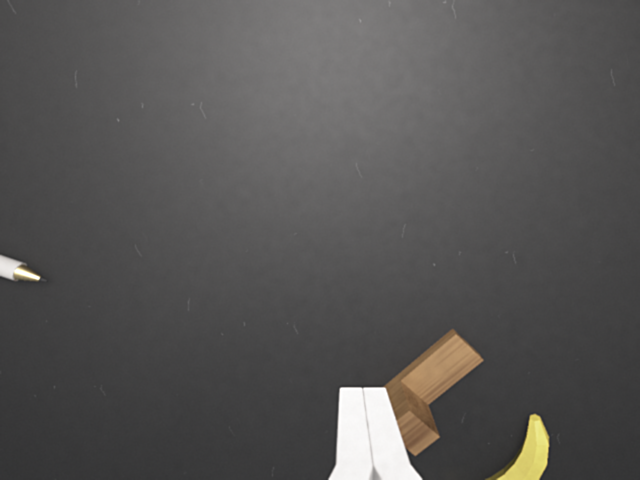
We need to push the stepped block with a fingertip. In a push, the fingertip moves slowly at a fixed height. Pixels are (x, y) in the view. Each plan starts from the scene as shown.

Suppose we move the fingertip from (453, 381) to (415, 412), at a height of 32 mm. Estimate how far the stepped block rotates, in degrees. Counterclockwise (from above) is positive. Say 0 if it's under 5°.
0

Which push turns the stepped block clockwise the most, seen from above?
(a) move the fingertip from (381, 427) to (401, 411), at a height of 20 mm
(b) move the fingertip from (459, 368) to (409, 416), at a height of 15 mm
(b)

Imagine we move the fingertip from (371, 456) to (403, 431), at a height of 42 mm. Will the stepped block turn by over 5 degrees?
No
